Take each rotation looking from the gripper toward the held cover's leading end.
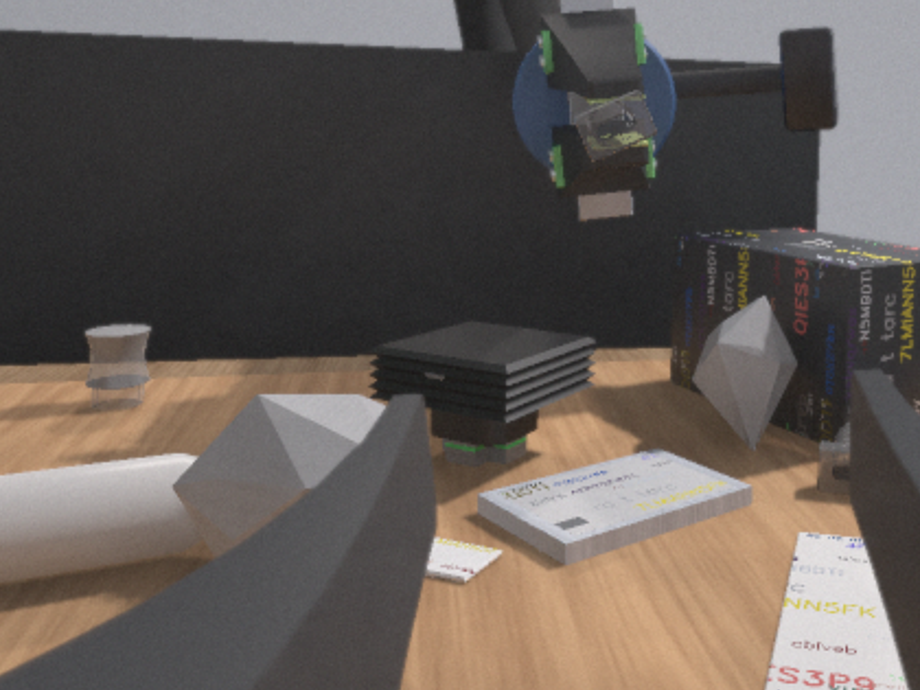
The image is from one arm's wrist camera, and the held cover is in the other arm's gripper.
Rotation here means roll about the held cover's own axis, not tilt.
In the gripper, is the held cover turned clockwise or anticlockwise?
clockwise
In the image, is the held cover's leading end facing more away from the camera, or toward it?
toward
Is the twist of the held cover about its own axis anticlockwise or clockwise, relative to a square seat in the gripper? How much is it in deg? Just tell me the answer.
clockwise, 18°
